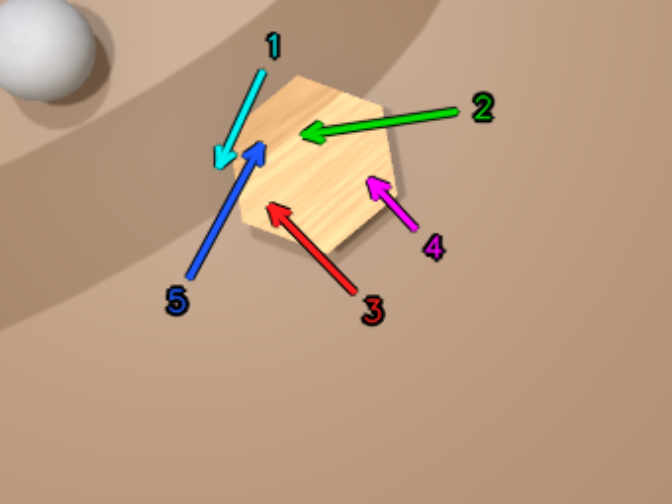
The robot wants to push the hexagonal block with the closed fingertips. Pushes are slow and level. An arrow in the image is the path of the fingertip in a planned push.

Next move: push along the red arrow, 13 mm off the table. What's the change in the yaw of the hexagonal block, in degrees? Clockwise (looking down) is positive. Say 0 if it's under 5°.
28
